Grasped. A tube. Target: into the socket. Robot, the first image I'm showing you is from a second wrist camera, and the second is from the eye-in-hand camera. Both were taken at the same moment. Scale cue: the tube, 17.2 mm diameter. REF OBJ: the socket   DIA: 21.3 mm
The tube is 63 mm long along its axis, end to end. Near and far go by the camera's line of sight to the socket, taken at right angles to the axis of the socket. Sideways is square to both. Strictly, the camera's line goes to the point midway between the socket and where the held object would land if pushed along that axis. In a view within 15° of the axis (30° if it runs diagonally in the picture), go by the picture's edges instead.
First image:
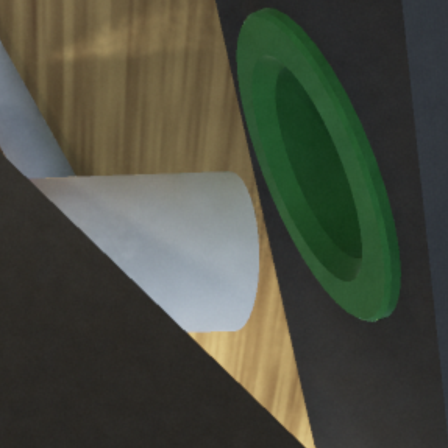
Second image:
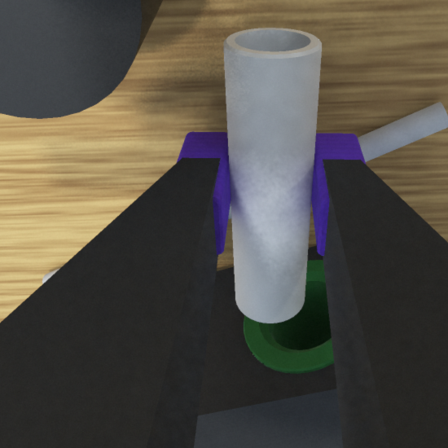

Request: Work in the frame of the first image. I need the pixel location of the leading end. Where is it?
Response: [229, 251]
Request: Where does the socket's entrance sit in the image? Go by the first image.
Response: [302, 169]
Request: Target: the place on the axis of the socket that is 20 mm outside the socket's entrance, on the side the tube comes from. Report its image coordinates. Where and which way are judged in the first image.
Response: [117, 236]
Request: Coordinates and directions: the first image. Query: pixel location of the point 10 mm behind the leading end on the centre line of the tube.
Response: [136, 254]
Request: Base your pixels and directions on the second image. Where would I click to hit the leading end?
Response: [270, 295]
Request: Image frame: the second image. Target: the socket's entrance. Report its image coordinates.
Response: [303, 308]
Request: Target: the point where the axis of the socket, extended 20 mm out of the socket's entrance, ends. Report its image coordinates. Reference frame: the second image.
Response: [278, 257]
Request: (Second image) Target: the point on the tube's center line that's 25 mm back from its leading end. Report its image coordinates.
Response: [270, 215]
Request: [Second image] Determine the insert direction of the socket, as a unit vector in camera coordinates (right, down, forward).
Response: [0.33, 0.77, 0.55]
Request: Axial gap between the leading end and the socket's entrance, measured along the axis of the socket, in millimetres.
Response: 9 mm
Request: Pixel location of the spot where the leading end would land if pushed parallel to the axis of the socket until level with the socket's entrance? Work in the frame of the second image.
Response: [282, 317]
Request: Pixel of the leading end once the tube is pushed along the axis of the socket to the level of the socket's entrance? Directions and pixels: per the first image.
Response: [315, 220]
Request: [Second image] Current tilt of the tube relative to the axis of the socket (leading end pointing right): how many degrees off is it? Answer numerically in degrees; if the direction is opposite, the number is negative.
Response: -20
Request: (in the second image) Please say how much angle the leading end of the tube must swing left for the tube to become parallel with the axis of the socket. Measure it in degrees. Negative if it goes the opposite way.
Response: -20
